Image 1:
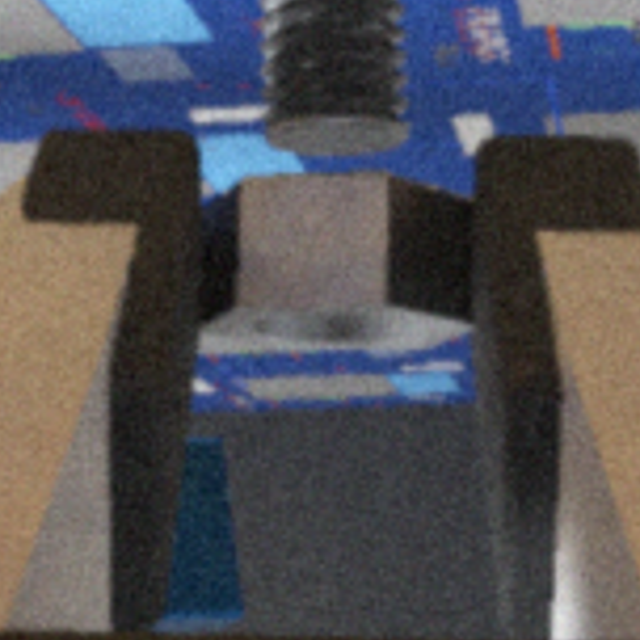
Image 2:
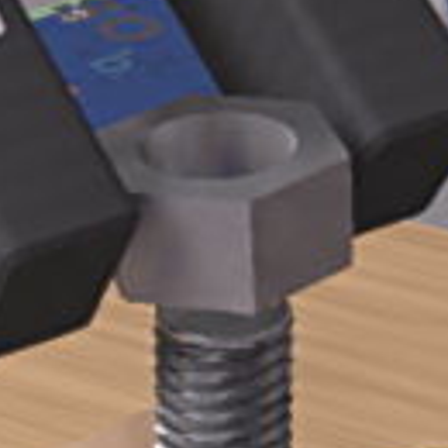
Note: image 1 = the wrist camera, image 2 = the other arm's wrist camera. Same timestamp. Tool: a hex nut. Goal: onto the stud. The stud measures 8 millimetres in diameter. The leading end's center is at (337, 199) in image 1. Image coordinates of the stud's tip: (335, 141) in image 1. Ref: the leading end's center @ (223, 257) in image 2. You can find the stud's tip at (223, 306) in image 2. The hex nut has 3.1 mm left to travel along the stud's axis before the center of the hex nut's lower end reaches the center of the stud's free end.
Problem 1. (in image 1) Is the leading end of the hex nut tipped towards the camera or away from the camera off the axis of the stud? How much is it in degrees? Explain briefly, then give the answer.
Leading end at (337, 199)
10 mm back along its center line: (334, 391)
If it were straight, that would be at (341, 392)
The difference has a component of 0.7 px towards the camera
At about 2.32 px/mm, that's 0.7 / 2.32 = 0.3 mm
Its tail end leans asin(0.3 / 10) = 2° that way, so its leading end points away from the camera
Final answer: 2° away
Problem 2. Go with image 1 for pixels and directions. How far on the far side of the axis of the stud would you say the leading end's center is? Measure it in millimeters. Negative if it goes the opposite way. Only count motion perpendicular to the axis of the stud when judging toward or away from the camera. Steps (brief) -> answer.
Image 1: leading end at (337, 199), stud at (335, 141)
Image 2: leading end at (223, 257), stud at (223, 306)
Let g be the gap along the axis, d the offset away from image 1's camera, and s the offset to the right in image 1
s ≈ 0.0 mm
In image 1 it looks 3.0 mm out along the axis: 0.98 g + 0.22 d = 3.0
In image 2 it looks 2.7 mm out along the axis: 0.88 g - 0.4 d + 0.26 s = 2.7
Solving: g = 3.1 mm, d = 0.0 mm
Final answer: 0.0
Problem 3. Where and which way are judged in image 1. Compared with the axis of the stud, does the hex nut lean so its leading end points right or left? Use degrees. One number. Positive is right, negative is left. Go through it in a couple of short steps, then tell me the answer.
Leading end at (337, 199)
10 mm back along its center line: (334, 391)
If it were straight, that would be at (341, 392)
The difference has a component of 7.1 px left
At about 19.56 px/mm, that's 7.1 / 19.56 = 0.4 mm
Its tail end leans asin(0.4 / 10) = 2° that way, so its leading end points right
Final answer: 2
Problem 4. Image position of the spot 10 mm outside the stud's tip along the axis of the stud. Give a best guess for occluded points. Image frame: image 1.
(340, 331)
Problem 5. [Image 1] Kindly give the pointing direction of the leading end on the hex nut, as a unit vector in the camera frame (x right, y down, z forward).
[0.02, -0.94, 0.33]
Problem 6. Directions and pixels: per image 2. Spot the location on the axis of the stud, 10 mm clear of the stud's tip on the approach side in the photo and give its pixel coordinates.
(222, 144)
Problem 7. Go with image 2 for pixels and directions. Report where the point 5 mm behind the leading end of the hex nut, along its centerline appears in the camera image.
(218, 175)
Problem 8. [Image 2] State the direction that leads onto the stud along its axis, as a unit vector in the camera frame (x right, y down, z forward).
[0.04, 0.89, 0.45]
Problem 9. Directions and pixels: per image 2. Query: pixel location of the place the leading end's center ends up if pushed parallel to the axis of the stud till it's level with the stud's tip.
(223, 306)
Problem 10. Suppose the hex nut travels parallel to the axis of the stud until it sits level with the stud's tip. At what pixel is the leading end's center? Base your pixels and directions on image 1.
(335, 141)
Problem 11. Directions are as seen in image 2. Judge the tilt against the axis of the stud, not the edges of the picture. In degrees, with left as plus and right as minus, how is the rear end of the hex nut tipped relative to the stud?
+3°
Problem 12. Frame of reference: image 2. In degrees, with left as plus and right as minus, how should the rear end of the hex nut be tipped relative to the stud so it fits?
-3°
